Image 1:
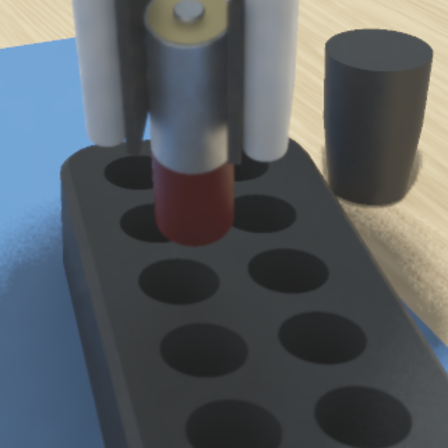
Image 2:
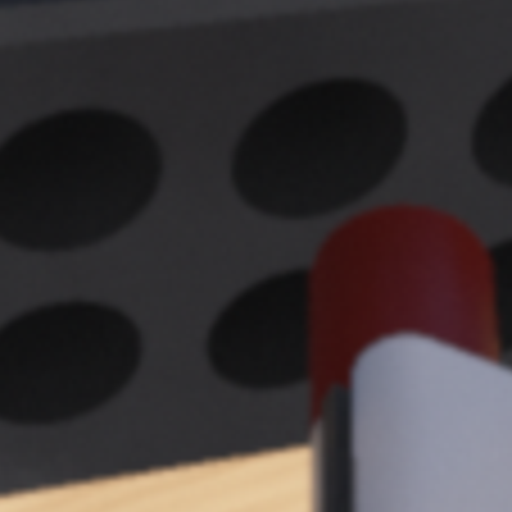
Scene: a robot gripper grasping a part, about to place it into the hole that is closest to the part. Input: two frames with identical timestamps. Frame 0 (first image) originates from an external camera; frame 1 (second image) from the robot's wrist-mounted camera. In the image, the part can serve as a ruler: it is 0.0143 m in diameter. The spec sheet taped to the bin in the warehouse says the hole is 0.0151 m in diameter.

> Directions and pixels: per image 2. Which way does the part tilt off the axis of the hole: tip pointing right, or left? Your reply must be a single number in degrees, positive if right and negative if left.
14
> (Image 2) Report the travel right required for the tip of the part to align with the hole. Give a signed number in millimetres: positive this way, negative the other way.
-1.7
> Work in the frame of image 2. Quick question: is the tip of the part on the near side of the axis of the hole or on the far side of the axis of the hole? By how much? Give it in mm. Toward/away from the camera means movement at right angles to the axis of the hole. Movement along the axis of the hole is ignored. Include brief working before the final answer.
Image 2: tip at [401, 274], hole at [320, 150]
Image 1: tip at [194, 216], hole at [178, 281]
Let g be the gap along the axis, d the offset away from image 2's camera, and s the offset to the right in image 2
s ≈ 1.7 mm
In image 2 it looks 11.5 mm out along the axis: 0.73 g + 0.68 d = 11.5
In image 1 it looks 2.7 mm across the axis (right is positive): 0.79 d - 0.62 s = 2.7
Solving: g = 11.3 mm, d = 4.8 mm
So: far side, 4.8 mm
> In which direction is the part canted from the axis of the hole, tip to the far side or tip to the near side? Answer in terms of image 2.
far side
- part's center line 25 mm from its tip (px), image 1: [191, 124]
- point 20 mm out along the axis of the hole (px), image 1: [179, 186]
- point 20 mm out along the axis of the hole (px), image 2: [402, 328]
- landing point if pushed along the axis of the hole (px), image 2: [356, 177]
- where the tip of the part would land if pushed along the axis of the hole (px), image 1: [193, 268]
